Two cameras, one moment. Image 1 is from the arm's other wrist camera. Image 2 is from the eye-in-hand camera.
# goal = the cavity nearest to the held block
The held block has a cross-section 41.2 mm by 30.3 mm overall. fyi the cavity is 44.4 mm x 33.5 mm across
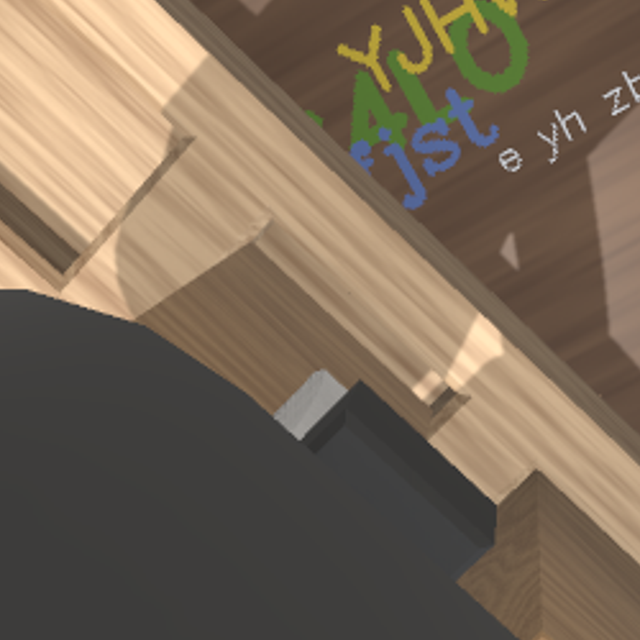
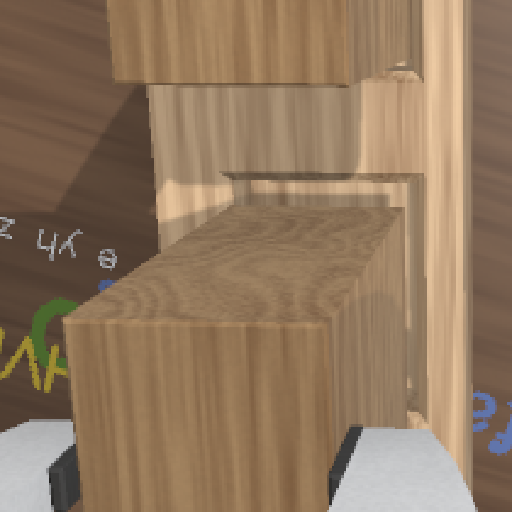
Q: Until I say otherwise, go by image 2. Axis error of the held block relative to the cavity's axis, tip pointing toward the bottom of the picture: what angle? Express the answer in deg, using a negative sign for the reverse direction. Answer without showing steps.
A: 0
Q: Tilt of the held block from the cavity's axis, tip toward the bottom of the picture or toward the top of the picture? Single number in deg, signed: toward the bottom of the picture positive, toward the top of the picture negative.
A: 0
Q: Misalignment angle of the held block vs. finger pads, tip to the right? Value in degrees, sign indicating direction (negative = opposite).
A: 0
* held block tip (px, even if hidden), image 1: [284, 388]
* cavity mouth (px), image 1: [300, 376]
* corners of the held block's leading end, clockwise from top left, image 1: [251, 244], [429, 409], [314, 523], [139, 367]
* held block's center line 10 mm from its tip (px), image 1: [271, 405]
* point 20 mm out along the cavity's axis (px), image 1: [277, 409]
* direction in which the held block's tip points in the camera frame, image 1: [0.05, -0.27, 0.96]
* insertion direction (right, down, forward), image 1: [0.05, -0.27, 0.96]
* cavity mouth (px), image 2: [325, 301]
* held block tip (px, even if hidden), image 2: [322, 319]
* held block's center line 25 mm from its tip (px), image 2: [290, 365]
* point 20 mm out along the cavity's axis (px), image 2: [302, 334]
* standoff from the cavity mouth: 8.0 mm
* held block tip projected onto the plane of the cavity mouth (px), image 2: [330, 307]
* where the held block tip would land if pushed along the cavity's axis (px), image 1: [293, 375]
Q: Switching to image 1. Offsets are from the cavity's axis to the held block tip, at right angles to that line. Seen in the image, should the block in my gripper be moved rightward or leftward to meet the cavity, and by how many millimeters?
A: Rightward, 1.3 mm
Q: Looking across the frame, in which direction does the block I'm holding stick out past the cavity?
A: To the left.
